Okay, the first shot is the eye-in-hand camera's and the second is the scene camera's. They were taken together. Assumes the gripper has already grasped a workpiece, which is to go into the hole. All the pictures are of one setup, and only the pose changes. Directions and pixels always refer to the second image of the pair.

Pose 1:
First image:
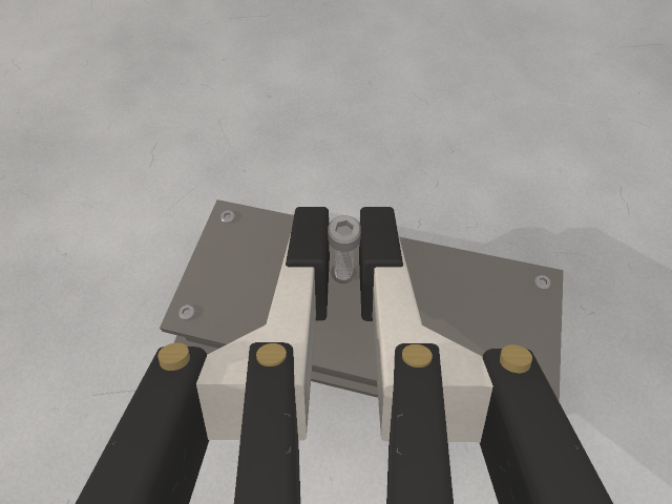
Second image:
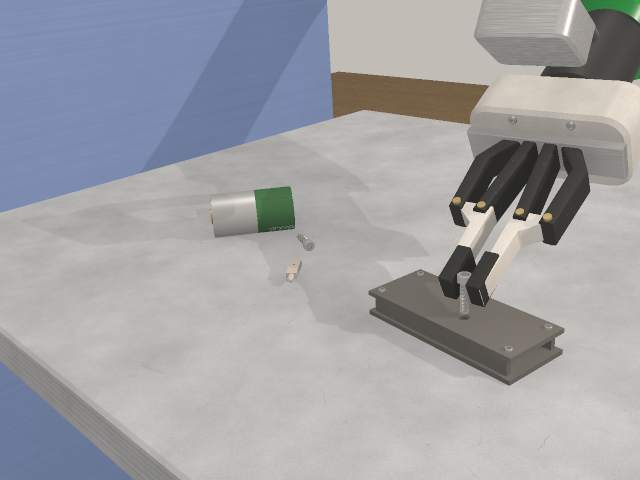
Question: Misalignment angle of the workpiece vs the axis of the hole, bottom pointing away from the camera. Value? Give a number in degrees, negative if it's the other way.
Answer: 0
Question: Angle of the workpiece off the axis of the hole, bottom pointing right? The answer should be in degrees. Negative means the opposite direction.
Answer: 0
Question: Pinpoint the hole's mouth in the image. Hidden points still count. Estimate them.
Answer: x=463, y=317
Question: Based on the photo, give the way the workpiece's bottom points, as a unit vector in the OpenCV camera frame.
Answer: [0.07, 0.93, 0.36]

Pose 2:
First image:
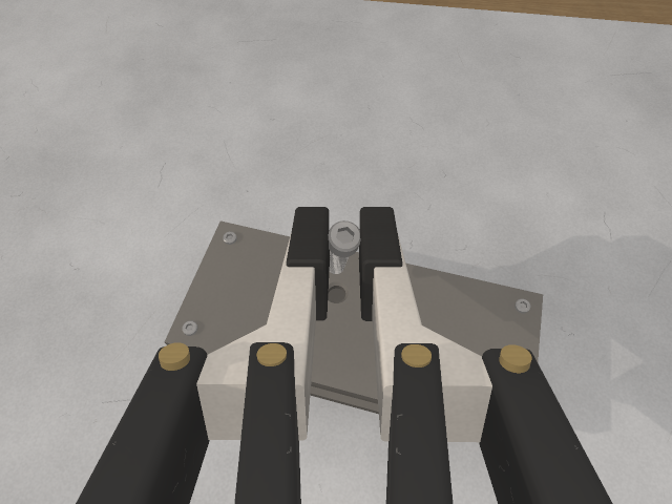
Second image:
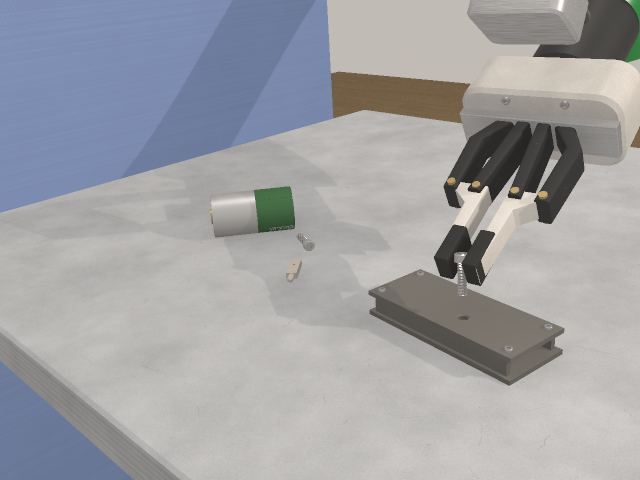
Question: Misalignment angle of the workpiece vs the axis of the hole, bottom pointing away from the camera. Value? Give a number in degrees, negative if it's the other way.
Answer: -12
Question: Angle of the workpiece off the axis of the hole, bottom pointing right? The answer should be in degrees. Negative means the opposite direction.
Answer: 2
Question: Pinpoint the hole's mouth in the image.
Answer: x=463, y=317
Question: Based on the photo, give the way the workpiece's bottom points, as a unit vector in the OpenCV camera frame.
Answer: [0.05, 0.98, 0.17]

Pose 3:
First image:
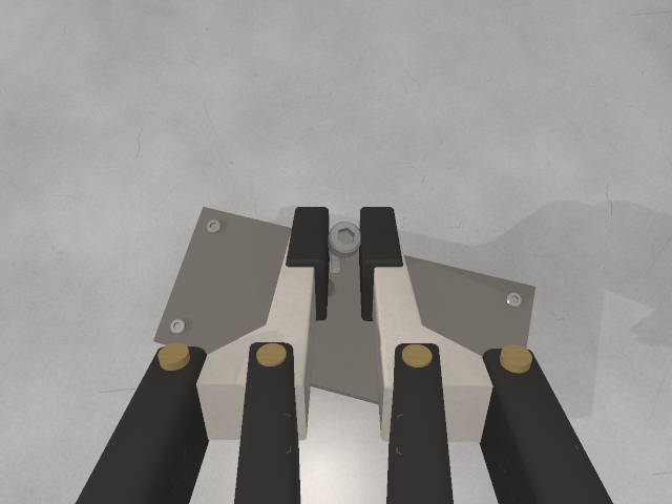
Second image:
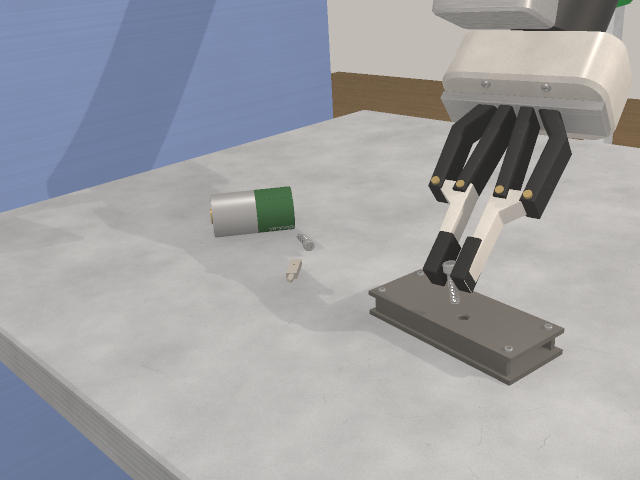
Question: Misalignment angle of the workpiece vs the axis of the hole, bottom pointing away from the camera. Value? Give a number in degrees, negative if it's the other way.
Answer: -3
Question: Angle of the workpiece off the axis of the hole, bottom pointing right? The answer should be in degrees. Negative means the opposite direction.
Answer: 8
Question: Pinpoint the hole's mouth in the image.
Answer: x=463, y=317
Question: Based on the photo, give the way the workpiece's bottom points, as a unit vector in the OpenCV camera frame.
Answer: [0.19, 0.94, 0.29]
